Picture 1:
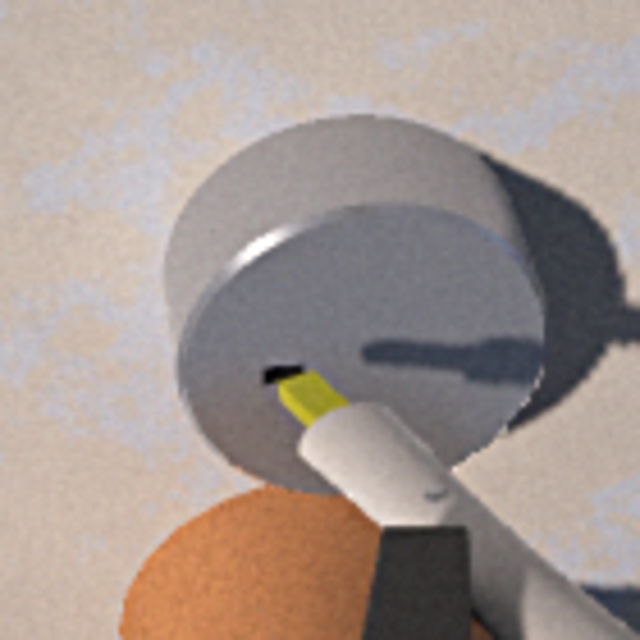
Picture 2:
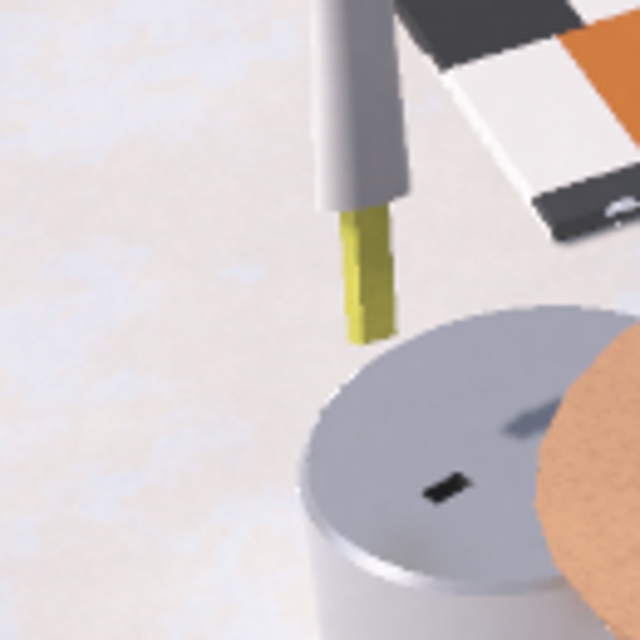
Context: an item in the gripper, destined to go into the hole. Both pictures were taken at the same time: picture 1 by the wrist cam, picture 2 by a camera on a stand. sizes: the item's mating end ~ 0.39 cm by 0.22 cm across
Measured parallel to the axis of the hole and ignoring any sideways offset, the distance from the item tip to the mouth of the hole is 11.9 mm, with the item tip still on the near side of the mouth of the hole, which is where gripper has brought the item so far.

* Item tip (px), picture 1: (296, 385)
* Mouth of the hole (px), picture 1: (283, 374)
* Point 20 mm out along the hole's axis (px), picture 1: (310, 505)
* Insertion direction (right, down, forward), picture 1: [-0.17, -0.71, 0.69]
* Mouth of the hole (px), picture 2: (447, 488)
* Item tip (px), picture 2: (372, 339)
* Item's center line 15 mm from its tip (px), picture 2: (362, 173)
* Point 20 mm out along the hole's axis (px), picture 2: (425, 308)
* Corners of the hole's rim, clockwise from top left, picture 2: (419, 492), (458, 470), (475, 483), (436, 505)
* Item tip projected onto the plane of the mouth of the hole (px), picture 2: (386, 445)
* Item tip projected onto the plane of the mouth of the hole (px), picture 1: (280, 309)

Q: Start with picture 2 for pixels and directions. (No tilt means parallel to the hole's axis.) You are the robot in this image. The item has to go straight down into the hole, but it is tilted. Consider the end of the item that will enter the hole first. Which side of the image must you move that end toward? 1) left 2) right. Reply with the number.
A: 2

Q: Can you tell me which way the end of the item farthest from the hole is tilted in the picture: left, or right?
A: Right

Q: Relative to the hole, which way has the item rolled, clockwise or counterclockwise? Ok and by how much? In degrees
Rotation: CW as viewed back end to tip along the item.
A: Unclear from this view: probably between 17° clockwise and 17° counterclockwise. I'd look again from closer, or from another side.

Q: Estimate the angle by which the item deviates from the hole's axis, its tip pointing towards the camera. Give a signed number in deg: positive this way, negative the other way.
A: 22

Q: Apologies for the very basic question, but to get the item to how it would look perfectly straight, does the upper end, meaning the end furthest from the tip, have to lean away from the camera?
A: No

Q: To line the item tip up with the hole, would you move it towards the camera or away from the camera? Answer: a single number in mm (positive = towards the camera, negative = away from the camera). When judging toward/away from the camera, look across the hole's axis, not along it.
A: 7.3

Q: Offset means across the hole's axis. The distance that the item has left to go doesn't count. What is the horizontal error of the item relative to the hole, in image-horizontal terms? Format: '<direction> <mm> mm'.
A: left 4.9 mm

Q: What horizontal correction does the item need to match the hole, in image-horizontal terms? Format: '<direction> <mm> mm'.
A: right 4.9 mm

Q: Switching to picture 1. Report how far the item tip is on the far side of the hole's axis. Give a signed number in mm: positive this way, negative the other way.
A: -8.7

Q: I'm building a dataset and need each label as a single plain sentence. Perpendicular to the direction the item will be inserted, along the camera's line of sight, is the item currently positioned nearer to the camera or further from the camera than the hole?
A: It is positioned nearer to the camera.

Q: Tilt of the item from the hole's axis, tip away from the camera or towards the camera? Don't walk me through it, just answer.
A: Away

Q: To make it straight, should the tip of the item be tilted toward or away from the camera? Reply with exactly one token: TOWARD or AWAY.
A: TOWARD
